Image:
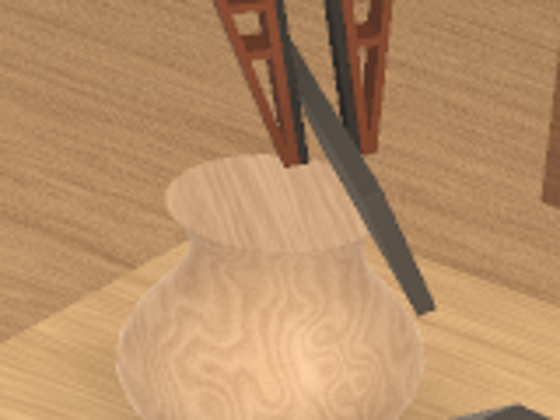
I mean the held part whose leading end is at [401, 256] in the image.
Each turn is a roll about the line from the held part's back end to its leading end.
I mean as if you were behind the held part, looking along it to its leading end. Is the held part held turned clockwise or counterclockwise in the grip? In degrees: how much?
Clockwise, 15°
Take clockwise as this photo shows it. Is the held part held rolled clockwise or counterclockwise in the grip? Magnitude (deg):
Counterclockwise, 15°
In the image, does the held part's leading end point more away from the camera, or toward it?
Toward
